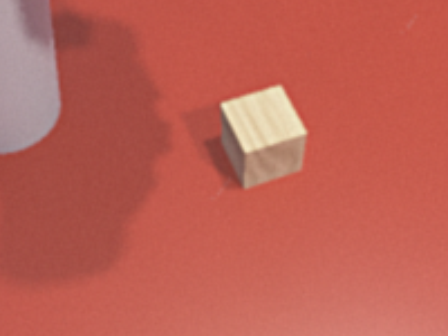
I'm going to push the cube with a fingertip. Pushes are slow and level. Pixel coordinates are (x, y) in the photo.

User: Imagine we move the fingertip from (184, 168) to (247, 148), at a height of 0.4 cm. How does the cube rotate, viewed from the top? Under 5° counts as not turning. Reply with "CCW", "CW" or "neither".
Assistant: CW
